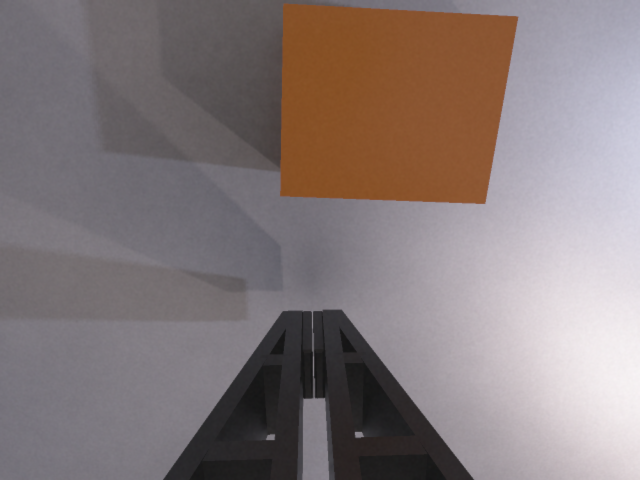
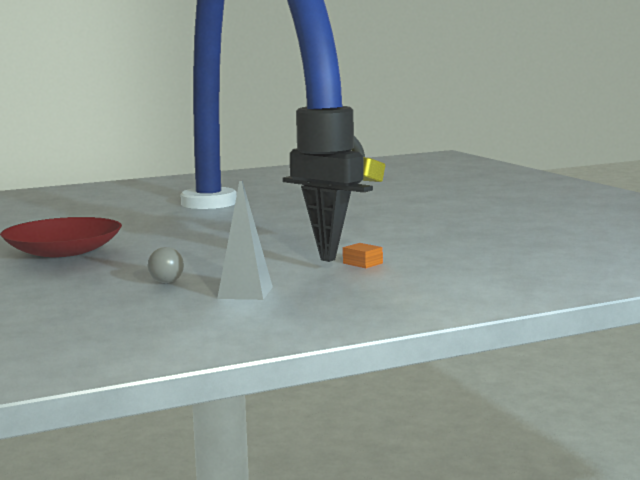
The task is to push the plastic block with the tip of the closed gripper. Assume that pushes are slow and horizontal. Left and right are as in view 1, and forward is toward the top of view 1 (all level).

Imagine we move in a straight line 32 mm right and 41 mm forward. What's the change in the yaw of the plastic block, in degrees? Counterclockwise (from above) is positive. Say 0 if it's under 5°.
31

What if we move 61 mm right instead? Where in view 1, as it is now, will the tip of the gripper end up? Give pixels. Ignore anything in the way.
[580, 330]

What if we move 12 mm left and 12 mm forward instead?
[257, 285]

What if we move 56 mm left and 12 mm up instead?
[27, 369]
